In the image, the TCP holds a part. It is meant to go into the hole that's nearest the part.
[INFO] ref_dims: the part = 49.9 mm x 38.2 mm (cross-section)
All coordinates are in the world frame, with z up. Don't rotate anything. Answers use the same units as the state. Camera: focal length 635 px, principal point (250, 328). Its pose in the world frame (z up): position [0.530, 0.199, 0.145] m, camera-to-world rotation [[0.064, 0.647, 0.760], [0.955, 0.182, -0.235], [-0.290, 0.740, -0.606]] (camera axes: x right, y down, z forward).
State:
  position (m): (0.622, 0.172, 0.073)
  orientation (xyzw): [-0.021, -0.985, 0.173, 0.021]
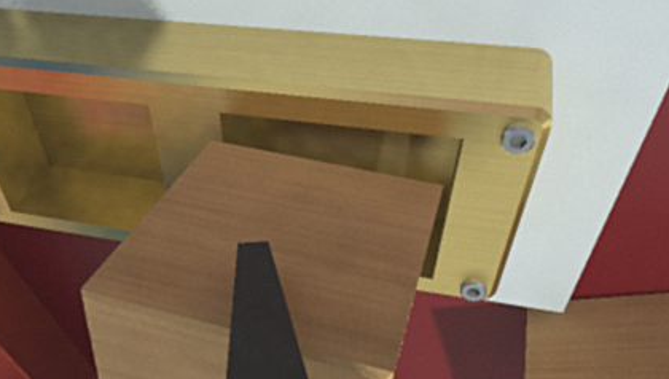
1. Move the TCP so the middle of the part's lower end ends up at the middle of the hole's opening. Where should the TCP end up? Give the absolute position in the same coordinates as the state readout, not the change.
(0.616, 0.175, 0.067)
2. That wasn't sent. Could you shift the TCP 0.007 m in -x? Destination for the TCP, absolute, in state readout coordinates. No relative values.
(0.615, 0.172, 0.073)
